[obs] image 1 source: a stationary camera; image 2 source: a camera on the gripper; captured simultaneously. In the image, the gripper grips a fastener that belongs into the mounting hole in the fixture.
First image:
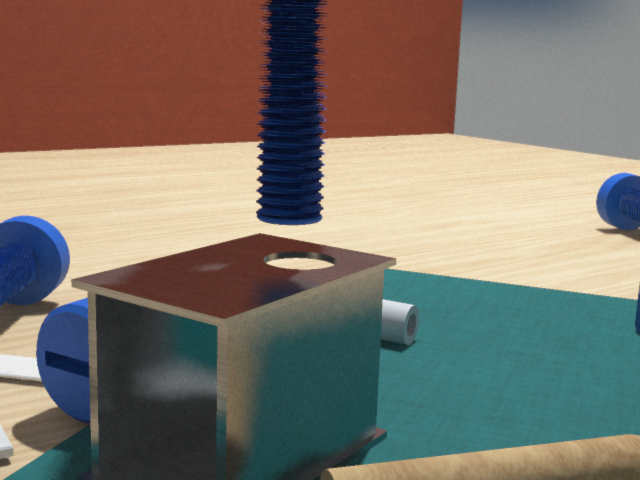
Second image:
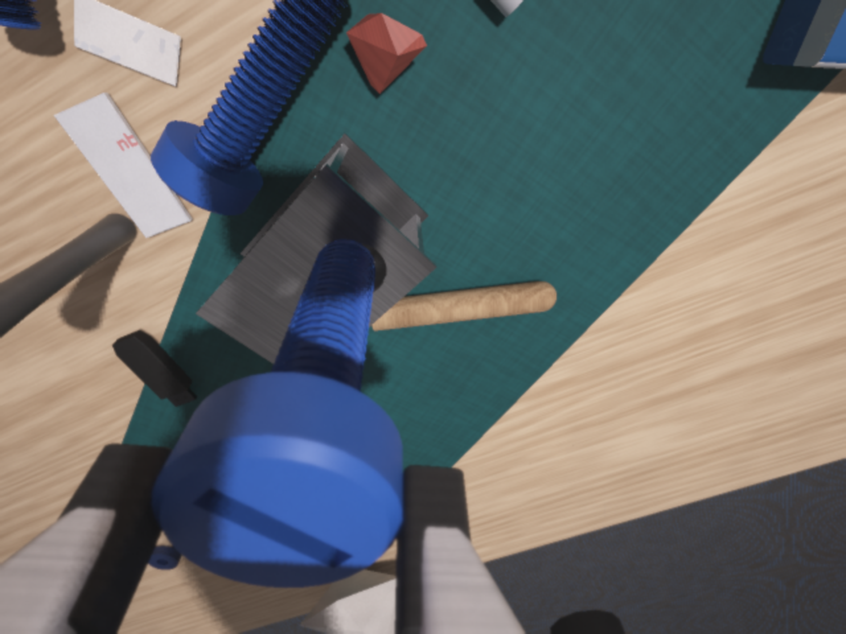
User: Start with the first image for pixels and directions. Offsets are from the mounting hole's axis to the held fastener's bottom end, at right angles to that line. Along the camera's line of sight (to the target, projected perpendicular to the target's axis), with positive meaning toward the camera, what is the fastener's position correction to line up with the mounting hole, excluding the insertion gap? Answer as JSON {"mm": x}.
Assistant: {"mm": 6.6}
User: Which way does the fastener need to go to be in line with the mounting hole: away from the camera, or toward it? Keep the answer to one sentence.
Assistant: It needs to go toward the camera.
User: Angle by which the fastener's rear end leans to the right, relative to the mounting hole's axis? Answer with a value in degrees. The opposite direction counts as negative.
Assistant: 0
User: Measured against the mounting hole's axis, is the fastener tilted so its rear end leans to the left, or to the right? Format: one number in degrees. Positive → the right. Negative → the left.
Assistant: 0
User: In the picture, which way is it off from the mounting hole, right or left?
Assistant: left
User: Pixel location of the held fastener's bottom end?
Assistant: (289,219)
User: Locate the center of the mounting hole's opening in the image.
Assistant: (300,260)
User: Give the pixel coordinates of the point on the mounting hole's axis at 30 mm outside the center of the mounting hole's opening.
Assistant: (303,156)
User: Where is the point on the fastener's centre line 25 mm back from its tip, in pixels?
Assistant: (291,133)
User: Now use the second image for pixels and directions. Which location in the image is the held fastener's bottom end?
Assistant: (346,265)
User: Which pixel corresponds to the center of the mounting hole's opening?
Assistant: (357,270)
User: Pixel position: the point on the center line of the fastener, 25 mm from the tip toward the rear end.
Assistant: (336,304)
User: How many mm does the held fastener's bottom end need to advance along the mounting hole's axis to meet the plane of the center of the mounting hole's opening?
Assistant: 10.6 mm
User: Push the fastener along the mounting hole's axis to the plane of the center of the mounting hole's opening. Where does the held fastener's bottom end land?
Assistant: (349,252)
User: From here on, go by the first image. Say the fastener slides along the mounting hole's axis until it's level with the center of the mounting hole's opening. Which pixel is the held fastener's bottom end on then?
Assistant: (288,254)
